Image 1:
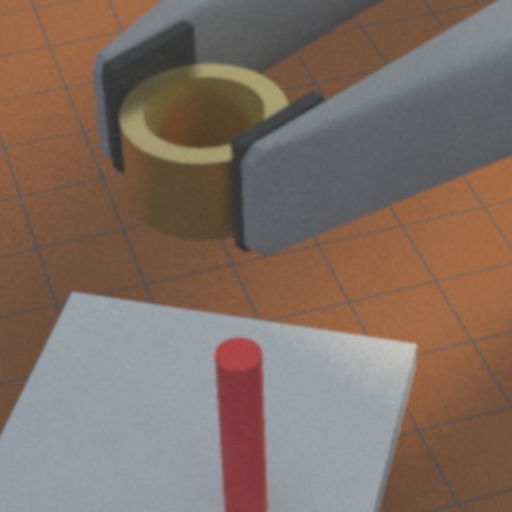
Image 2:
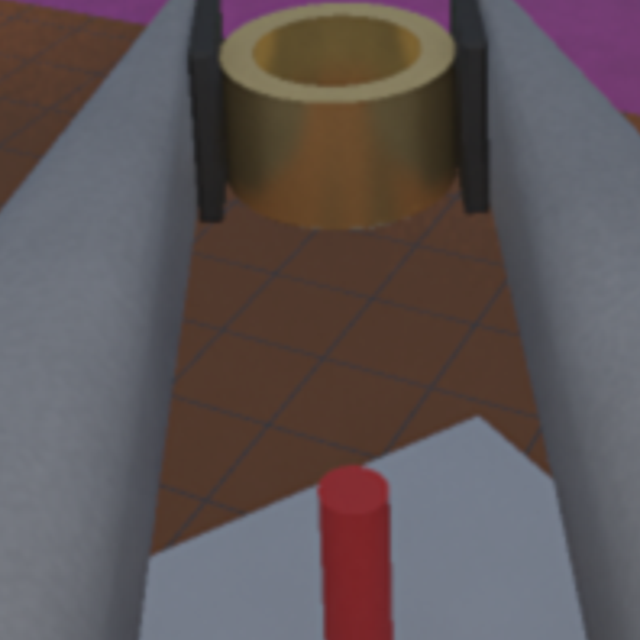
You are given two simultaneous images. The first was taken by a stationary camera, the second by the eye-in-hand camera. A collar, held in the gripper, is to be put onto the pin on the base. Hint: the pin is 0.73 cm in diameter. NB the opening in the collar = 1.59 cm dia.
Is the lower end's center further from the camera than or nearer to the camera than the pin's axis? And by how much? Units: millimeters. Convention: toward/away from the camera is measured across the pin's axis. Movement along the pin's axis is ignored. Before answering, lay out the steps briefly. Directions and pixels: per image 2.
Image 2: lower end at [341, 172], pin at [353, 489]
Image 1: lower end at [208, 190], pin at [238, 353]
Let g be the gap along the axis, d the offset away from image 2's camera, and s the offset to the right in image 2
s ≈ 0.0 mm
In image 2 it looks 28.7 mm out along the axis: 0.78 g + 0.63 d = 28.7
In image 1 it looks 22.3 mm out along the axis: 0.72 g - 0.47 d + 0.52 s = 22.3
Solving: g = 33.6 mm, d = 4.0 mm
So: Further, 4.0 mm
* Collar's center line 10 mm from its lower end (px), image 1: [205, 130]
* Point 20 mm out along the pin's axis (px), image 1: [233, 252]
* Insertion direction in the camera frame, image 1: [0.04, 0.73, 0.68]
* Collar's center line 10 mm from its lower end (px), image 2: [338, 77]
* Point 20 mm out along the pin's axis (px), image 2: [347, 318]
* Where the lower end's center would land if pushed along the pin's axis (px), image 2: [352, 463]
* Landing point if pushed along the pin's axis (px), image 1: [219, 367]
